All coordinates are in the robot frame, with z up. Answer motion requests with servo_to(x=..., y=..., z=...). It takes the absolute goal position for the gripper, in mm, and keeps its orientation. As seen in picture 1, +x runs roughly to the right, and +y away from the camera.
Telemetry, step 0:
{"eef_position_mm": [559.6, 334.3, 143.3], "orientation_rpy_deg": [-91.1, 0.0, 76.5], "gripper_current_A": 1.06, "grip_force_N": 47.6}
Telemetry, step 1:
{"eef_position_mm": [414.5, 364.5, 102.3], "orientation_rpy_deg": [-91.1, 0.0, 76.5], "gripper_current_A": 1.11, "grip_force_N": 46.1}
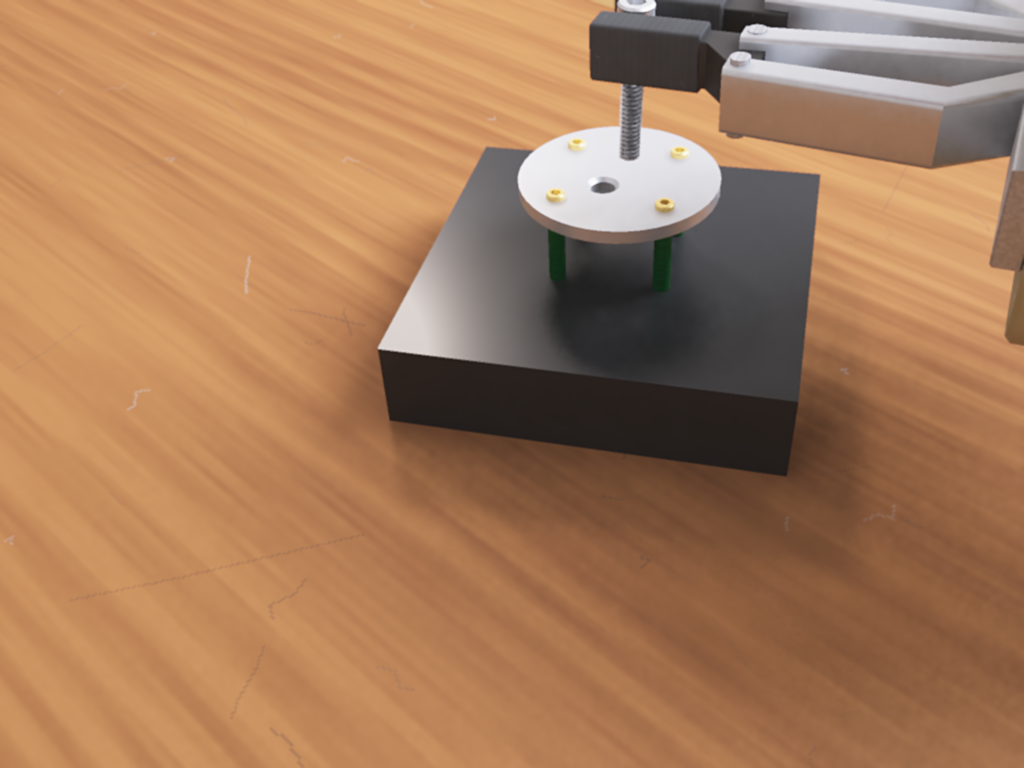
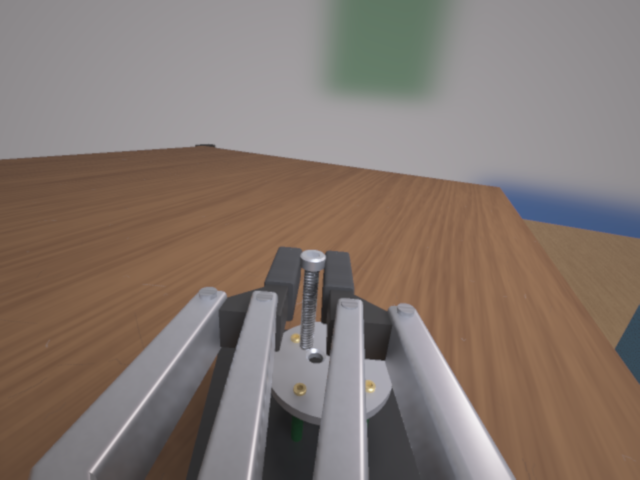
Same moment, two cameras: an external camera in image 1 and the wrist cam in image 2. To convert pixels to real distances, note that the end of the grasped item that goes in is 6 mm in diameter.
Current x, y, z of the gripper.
[414.5, 364.5, 102.3]
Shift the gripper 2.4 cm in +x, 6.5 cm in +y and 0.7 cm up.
servo_to(x=438.5, y=429.5, z=109.3)
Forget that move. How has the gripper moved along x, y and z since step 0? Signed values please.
[-145.1, 30.2, -41.0]
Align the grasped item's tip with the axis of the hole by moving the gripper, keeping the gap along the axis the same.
servo_to(x=406.7, y=371.2, z=102.3)
